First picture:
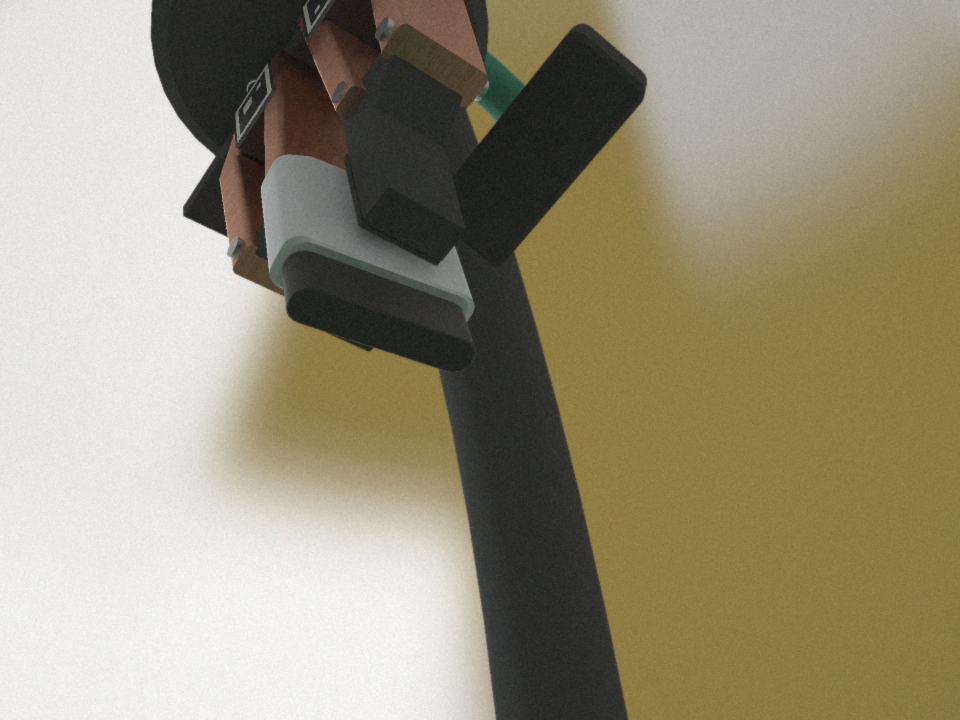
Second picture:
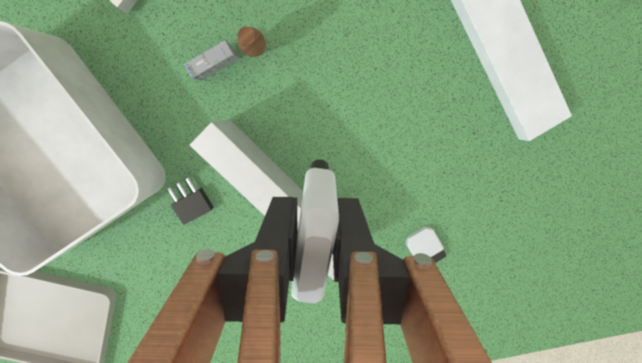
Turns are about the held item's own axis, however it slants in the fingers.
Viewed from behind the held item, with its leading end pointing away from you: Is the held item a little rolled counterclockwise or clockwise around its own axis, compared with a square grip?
clockwise

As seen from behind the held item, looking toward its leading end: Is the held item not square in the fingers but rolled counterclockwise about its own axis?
no

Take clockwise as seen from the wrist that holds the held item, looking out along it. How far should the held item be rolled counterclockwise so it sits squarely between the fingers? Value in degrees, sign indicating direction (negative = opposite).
7
